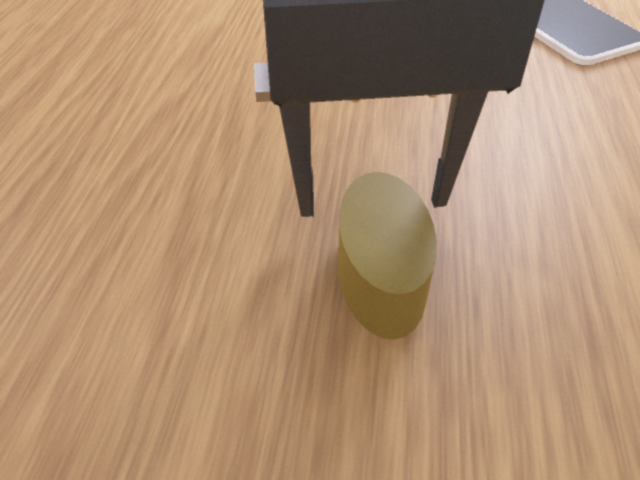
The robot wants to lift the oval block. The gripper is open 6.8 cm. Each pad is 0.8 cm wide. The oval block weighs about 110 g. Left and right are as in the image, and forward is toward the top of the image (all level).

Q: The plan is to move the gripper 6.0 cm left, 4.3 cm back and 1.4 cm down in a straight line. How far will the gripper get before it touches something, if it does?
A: About 1.6 cm
